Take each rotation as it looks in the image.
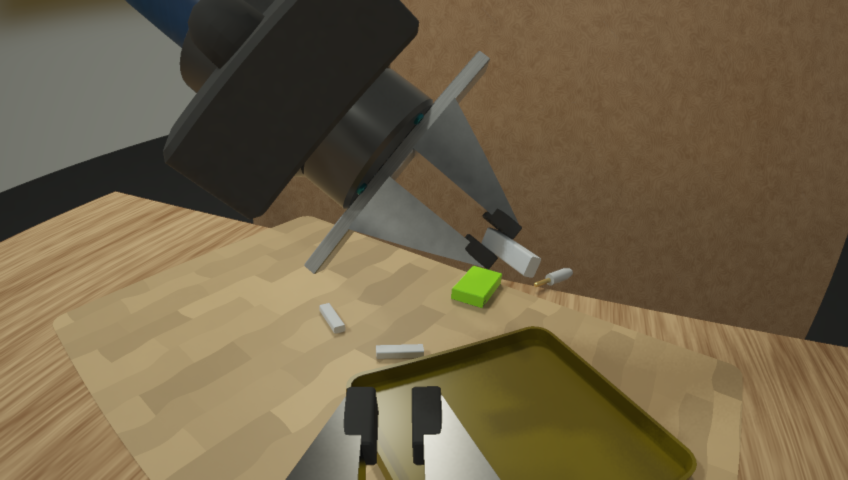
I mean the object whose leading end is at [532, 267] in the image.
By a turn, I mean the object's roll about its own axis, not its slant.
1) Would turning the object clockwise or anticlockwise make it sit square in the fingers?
clockwise
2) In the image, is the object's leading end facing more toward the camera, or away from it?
toward
